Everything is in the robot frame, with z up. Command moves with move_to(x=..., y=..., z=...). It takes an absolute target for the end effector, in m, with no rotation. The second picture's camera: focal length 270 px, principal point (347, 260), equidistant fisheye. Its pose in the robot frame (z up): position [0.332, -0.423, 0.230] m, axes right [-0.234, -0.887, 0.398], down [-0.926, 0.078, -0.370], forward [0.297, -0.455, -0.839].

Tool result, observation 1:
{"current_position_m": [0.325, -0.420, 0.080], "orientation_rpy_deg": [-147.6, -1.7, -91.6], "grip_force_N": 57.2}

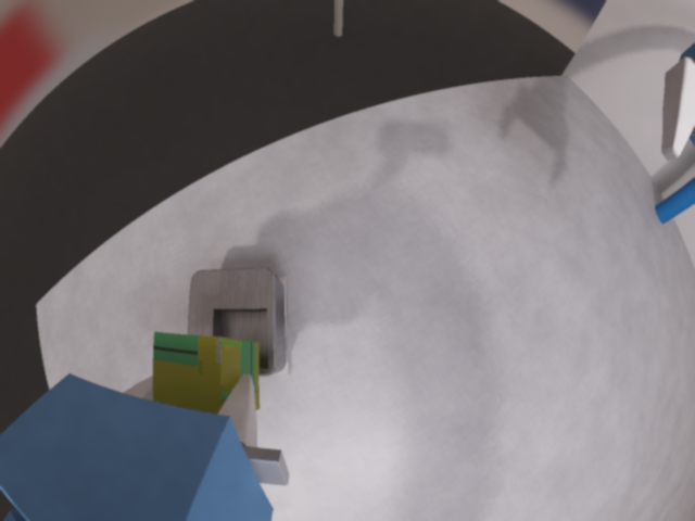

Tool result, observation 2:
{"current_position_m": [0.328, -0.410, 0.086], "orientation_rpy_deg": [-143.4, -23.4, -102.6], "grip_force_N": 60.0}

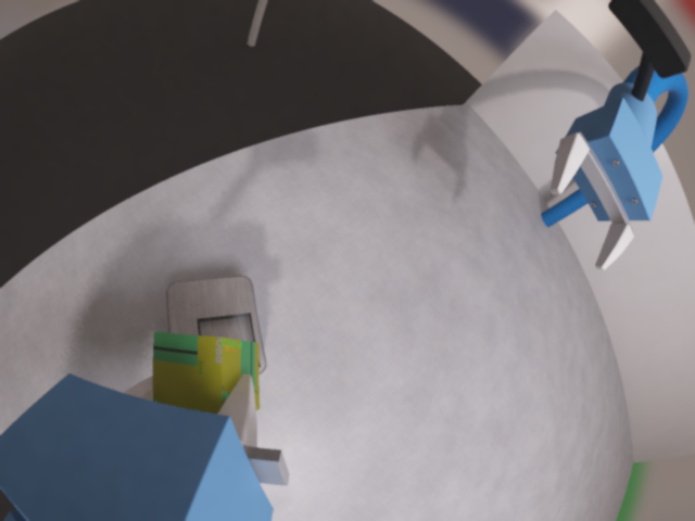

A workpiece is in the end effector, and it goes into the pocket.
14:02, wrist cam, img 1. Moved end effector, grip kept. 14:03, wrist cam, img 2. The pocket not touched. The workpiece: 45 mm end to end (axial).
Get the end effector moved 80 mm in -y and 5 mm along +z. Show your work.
Now at [0.328, -0.410, 0.086]
Move by [0.000, -0.080, 0.005]
x: 0.328 + 0.000 = 0.328
y: -0.410 - 0.080 = -0.490
z: 0.086 + 0.005 = 0.091
Answer: move_to(x=0.328, y=-0.490, z=0.091)
